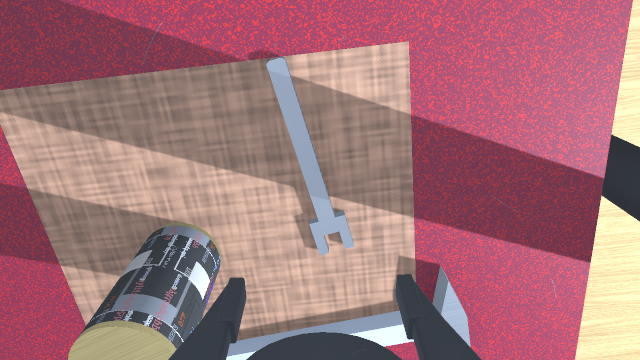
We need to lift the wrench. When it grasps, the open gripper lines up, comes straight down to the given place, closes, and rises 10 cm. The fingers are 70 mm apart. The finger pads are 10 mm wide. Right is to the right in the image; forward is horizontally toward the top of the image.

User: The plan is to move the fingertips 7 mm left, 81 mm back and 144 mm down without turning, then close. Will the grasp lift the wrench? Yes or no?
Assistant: No

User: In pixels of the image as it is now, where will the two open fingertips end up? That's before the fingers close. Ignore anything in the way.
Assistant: [270, 259] and [351, 257]

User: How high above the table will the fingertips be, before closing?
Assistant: 6 mm

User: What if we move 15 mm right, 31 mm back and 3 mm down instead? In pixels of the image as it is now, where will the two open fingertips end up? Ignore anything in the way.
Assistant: [281, 333] and [420, 330]

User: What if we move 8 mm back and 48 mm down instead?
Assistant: [259, 246] and [380, 244]

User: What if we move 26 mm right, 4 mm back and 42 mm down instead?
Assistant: [303, 246] and [427, 244]

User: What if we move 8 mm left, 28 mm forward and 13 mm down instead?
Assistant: [229, 221] and [378, 218]
